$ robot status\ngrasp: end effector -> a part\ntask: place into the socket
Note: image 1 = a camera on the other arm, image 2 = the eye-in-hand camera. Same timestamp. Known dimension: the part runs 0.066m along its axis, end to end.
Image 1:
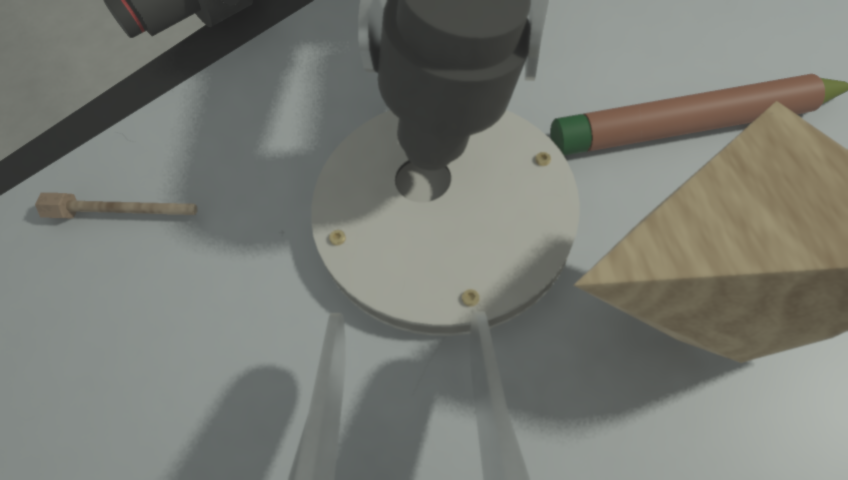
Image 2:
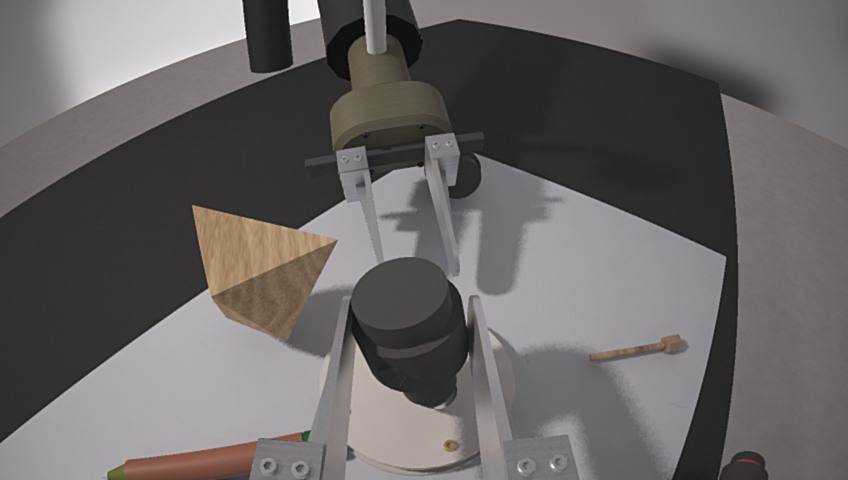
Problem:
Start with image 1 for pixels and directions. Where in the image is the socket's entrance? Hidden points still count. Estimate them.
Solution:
(423, 178)
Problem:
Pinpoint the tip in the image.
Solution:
(429, 150)
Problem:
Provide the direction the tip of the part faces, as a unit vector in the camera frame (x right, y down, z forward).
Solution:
[-0.13, 0.46, 0.88]
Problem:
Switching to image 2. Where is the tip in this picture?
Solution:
(432, 390)
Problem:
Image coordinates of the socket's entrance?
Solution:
(435, 390)
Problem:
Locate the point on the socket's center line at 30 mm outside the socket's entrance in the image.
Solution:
(437, 353)
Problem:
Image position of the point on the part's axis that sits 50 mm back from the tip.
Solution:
(408, 321)
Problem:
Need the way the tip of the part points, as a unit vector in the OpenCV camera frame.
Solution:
[0.18, 0.76, 0.62]
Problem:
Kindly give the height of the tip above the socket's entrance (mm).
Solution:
9.3 mm
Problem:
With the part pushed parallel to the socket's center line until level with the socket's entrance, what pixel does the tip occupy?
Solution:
(431, 400)
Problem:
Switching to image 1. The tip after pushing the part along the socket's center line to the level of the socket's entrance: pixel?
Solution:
(430, 166)
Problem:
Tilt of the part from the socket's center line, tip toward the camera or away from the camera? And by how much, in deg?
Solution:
away, 2°
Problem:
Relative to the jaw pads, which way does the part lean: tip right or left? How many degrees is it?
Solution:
left, 11°
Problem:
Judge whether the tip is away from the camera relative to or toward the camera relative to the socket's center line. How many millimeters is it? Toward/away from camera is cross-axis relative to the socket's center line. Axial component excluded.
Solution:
away, 5.3 mm
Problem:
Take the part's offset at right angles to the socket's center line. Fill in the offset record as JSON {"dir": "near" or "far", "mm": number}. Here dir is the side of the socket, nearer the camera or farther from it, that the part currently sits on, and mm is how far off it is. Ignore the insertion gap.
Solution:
{"dir": "far", "mm": 5.3}
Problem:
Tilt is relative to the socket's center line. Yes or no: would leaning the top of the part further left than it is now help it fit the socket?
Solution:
yes
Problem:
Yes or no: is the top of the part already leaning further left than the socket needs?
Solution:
no
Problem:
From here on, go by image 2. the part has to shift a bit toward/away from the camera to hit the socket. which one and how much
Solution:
away, 6.0 mm
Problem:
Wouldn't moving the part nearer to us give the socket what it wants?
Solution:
No
